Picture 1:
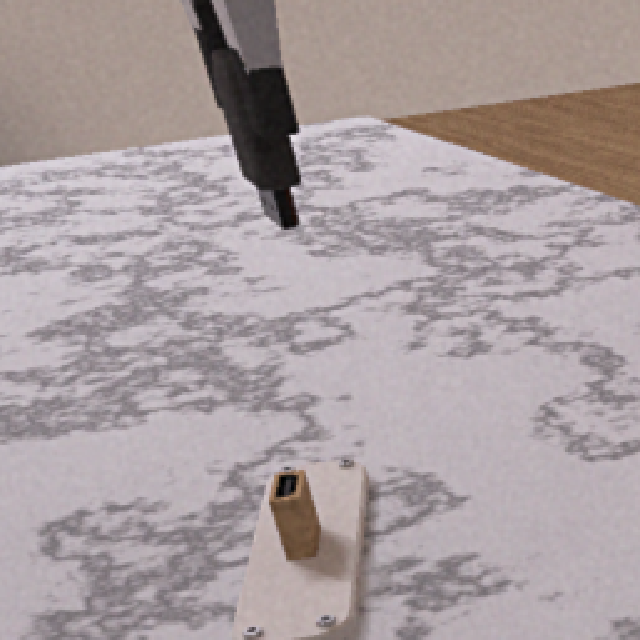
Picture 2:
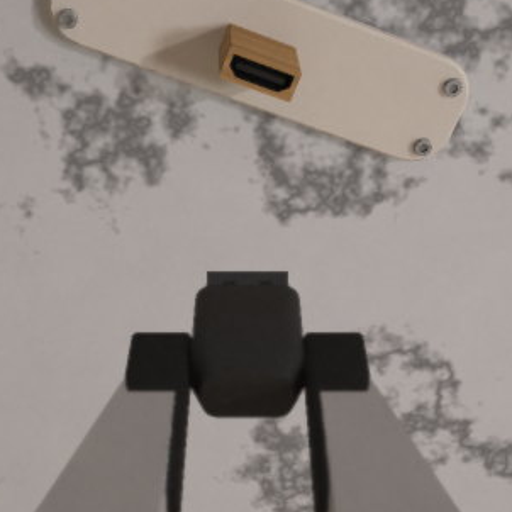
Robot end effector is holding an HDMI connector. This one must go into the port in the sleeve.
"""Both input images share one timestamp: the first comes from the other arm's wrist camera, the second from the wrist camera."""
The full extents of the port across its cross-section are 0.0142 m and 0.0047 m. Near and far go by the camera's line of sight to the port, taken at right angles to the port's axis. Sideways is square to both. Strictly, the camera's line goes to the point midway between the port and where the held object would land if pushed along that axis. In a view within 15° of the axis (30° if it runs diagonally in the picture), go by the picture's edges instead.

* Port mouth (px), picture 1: [287, 485]
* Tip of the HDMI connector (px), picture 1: [284, 221]
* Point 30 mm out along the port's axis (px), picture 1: [253, 372]
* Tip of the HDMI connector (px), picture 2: [247, 282]
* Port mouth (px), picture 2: [260, 75]
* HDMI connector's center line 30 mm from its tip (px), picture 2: [247, 377]
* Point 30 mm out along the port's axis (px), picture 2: [267, 127]
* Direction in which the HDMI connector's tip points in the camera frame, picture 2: [0.00, -0.54, 0.84]
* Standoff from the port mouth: 64.2 mm
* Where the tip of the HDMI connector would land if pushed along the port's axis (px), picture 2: [237, 138]
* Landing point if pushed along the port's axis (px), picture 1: [352, 476]
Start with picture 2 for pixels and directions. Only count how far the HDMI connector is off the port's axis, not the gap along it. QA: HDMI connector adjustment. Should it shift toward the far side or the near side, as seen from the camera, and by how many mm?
Near side, 14.1 mm
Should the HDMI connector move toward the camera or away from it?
toward
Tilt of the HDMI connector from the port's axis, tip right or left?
Right
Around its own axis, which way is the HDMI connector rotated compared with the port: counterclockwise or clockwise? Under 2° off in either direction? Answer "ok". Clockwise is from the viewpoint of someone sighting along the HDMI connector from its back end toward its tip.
Counterclockwise
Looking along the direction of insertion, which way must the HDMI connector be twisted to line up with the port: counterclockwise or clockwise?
clockwise
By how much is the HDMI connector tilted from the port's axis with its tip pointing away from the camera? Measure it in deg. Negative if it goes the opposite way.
2
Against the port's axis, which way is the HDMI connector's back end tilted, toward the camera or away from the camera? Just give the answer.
Toward
